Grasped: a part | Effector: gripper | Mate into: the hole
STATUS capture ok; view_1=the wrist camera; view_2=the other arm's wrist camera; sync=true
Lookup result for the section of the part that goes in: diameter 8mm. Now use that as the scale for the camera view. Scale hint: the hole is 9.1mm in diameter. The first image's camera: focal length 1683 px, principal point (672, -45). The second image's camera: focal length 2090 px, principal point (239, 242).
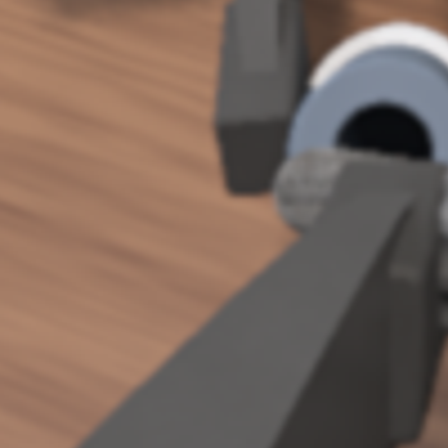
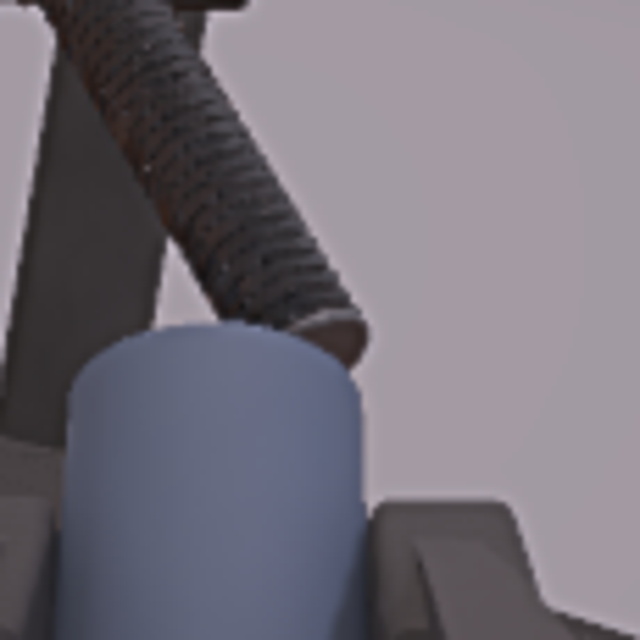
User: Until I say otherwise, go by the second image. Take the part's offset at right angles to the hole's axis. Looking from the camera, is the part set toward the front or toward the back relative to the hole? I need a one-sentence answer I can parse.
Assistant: It is set toward the back.
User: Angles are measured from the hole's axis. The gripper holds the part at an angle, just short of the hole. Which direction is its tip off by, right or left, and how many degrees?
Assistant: Right, 25 degrees
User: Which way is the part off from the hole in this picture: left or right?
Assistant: right
